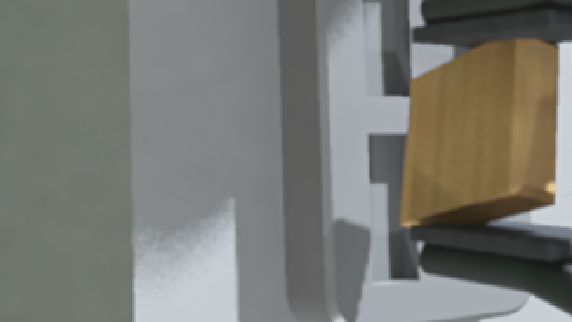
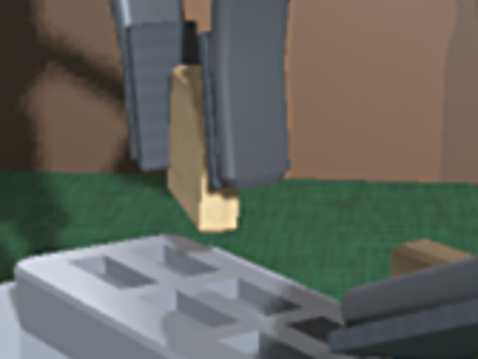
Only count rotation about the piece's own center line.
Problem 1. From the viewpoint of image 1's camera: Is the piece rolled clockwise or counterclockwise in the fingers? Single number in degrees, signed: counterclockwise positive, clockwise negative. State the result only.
-14
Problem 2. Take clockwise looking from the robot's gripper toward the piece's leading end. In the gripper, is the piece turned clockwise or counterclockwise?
Clockwise
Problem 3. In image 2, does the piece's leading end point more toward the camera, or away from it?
Away
